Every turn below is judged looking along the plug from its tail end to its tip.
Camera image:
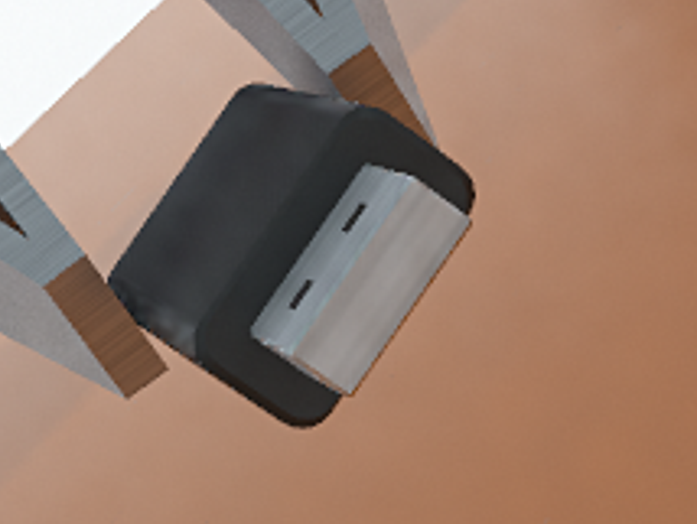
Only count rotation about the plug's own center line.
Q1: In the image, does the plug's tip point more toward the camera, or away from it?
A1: Toward

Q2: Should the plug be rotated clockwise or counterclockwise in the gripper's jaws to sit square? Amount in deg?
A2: 18.3 degrees counterclockwise

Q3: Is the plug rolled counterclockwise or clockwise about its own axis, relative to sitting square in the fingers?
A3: Clockwise
